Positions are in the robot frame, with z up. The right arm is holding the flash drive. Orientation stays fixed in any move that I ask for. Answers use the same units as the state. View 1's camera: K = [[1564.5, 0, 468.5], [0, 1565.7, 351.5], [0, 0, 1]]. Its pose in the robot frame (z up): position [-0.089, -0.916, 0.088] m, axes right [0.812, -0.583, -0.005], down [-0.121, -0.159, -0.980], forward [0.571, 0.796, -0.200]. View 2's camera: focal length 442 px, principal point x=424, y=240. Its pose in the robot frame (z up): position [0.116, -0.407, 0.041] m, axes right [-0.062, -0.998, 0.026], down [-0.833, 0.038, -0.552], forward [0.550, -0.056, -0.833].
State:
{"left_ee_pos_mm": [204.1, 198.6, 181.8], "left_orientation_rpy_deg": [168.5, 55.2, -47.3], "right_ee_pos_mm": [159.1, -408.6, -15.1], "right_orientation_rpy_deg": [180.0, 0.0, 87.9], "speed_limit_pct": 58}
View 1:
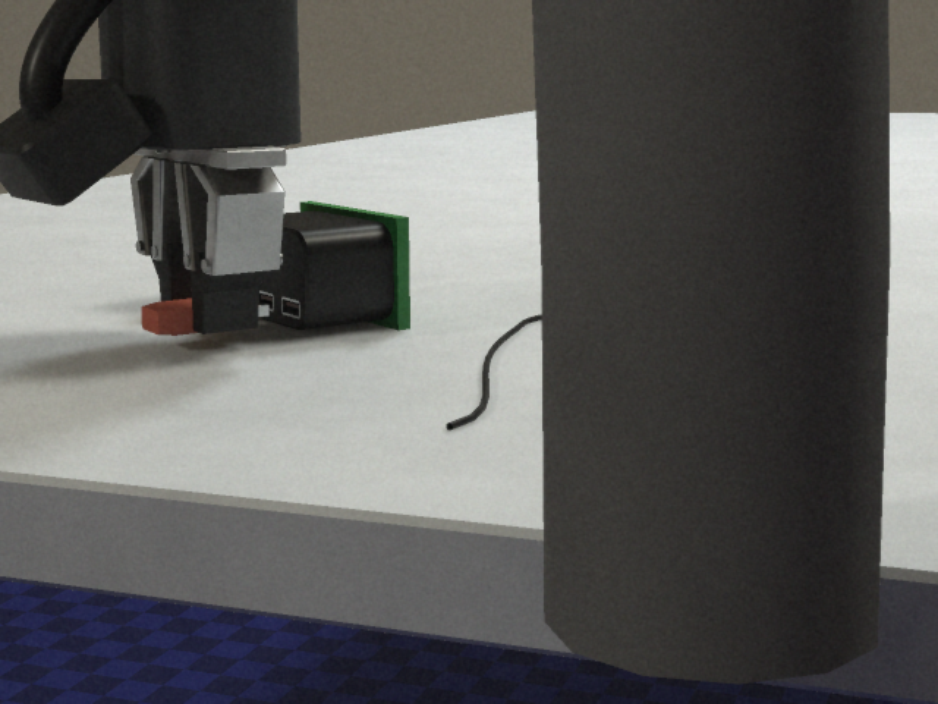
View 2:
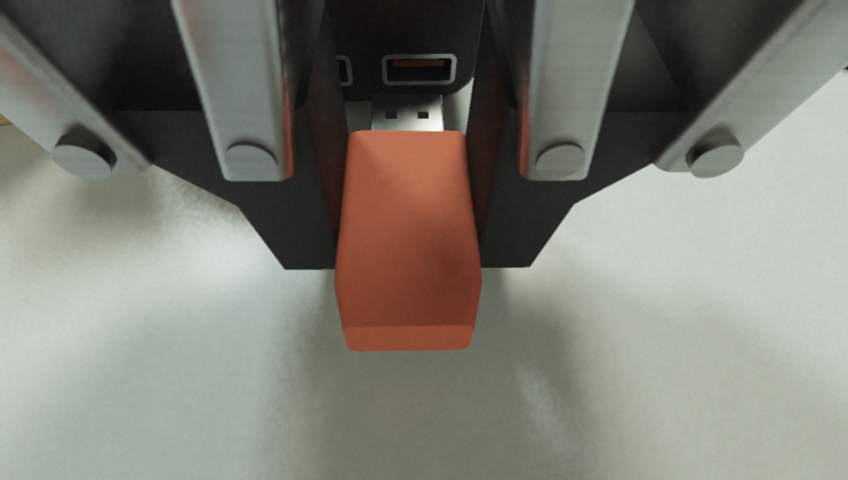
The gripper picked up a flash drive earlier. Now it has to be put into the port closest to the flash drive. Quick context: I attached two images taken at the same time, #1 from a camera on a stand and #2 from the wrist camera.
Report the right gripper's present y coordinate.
-408.6 mm
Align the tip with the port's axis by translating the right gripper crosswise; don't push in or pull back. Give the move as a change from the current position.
[0.0, -2.7, -0.7]
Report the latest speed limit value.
58%
